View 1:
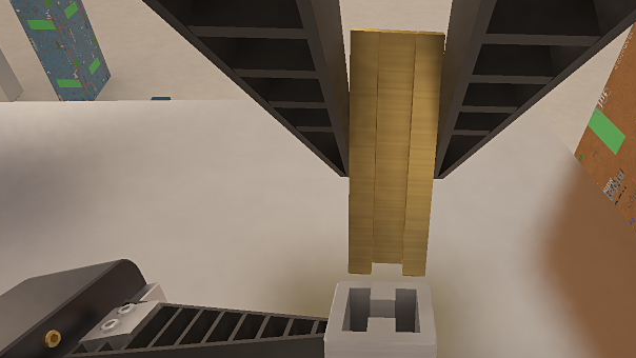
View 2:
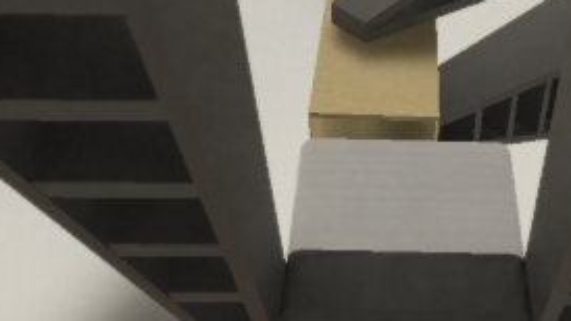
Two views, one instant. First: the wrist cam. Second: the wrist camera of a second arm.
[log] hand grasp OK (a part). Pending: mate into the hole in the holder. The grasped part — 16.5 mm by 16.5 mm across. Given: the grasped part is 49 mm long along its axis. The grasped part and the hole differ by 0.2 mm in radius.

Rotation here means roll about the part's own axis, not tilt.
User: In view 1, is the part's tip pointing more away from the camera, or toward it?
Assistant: away
